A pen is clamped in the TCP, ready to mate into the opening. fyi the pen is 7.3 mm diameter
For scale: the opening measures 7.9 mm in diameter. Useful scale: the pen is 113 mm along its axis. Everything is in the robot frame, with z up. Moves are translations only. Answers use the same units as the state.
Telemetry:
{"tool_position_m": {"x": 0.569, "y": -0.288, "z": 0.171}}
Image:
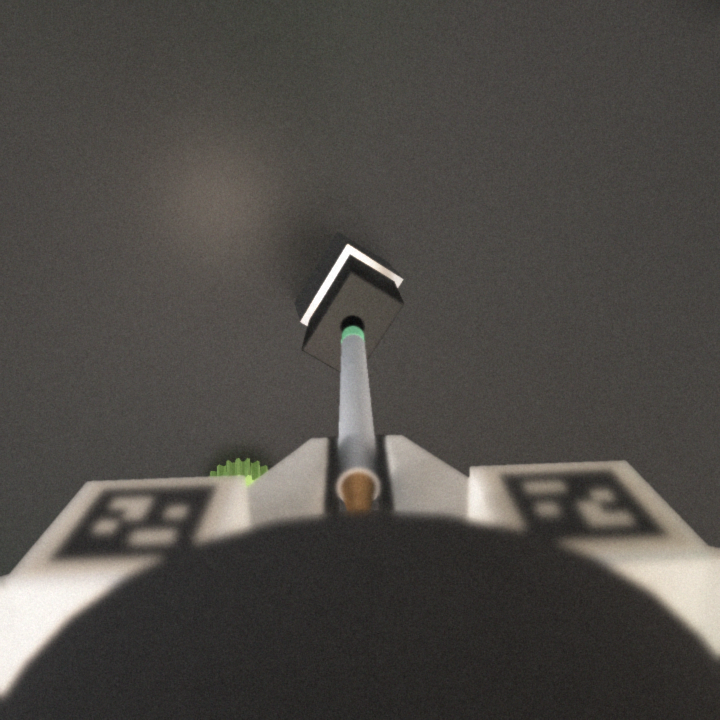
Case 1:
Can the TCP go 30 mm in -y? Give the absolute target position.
{"x": 0.569, "y": -0.318, "z": 0.171}
